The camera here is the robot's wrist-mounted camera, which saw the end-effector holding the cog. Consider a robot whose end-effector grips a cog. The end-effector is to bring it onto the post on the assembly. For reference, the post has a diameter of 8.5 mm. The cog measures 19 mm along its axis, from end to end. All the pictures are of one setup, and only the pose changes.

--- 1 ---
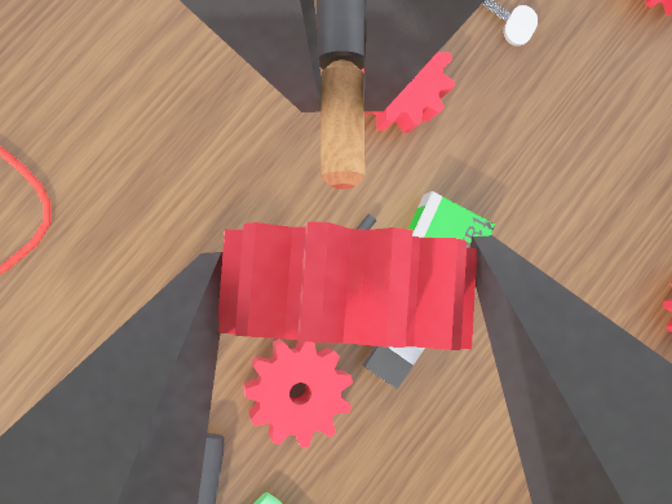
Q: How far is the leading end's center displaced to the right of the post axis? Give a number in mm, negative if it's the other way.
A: 1.5
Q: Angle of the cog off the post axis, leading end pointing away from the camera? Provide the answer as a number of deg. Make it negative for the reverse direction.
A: -1
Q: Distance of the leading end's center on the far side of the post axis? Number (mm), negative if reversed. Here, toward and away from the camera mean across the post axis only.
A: 0.2

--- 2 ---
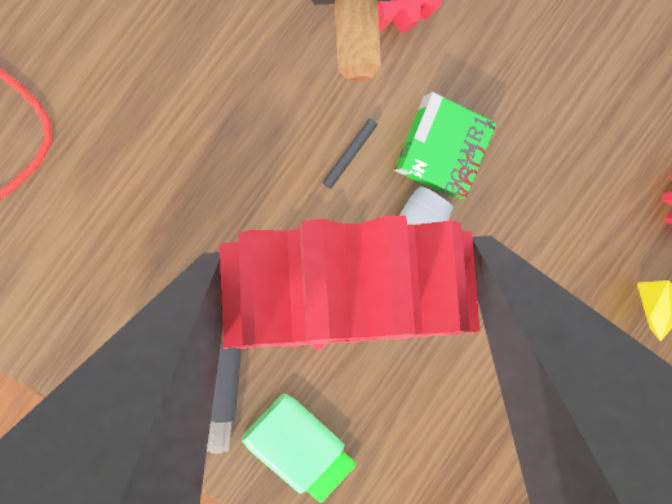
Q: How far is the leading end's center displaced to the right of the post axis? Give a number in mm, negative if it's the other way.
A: -4.6
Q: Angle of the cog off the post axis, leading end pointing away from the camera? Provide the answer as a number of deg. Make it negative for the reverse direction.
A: 8
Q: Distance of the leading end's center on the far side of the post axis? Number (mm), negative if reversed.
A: -3.3

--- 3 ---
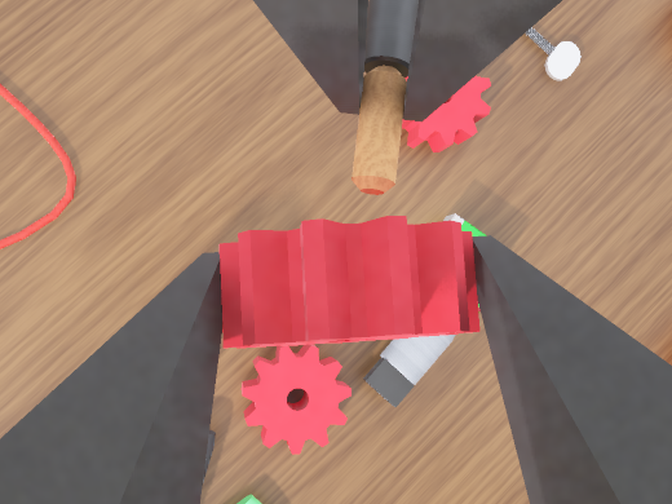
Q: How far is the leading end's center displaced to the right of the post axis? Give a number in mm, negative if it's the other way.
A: -3.9
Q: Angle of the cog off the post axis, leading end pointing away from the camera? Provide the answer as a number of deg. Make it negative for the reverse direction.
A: 0
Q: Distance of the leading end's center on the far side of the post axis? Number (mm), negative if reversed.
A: 2.3

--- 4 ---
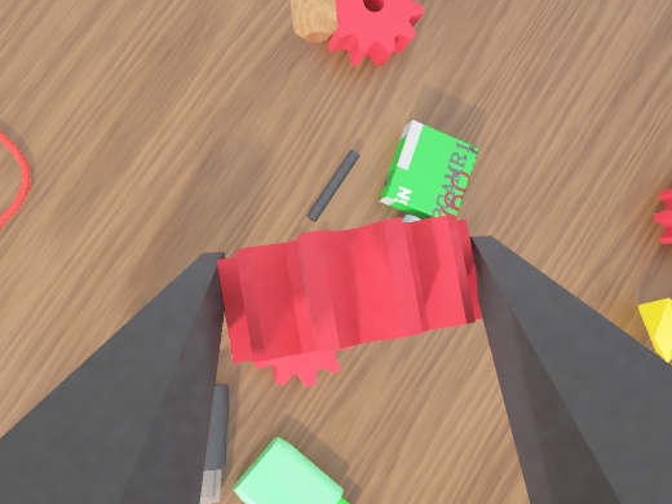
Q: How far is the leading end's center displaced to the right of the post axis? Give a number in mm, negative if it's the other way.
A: 0.5
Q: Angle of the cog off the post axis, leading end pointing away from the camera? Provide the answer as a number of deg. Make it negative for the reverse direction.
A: -2
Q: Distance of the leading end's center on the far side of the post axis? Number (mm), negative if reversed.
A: 5.3

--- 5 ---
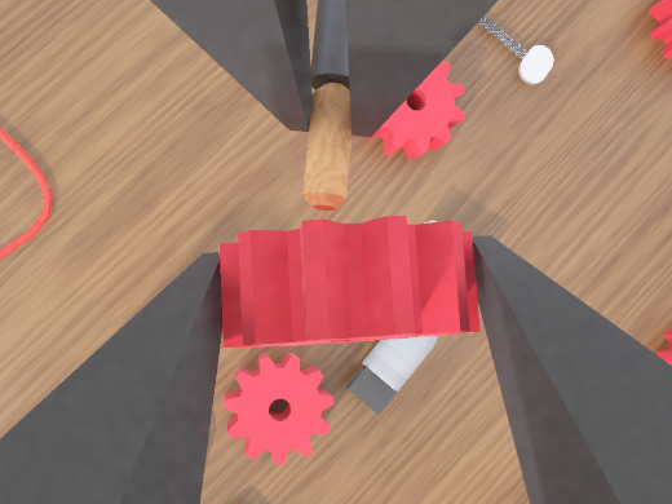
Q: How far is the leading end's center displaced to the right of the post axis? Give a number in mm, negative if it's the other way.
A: 5.0
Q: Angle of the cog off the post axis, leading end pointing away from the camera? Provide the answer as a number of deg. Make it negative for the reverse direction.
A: 0
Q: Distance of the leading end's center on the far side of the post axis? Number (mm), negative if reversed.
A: 0.2

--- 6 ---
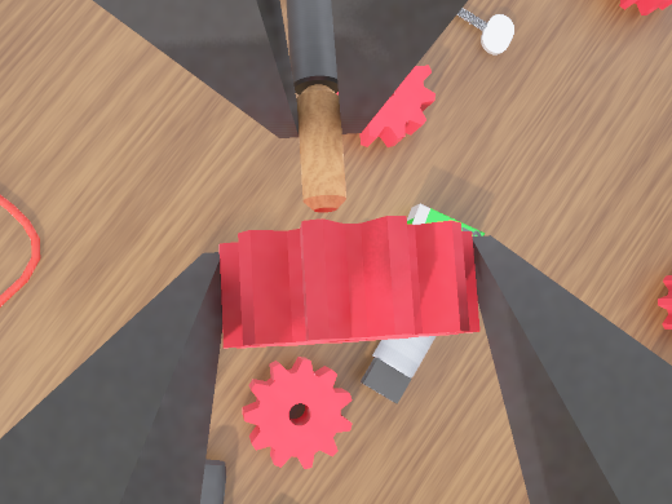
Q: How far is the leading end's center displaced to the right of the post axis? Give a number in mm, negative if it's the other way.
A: 3.6
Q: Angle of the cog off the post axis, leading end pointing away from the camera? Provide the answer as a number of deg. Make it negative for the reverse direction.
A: 0
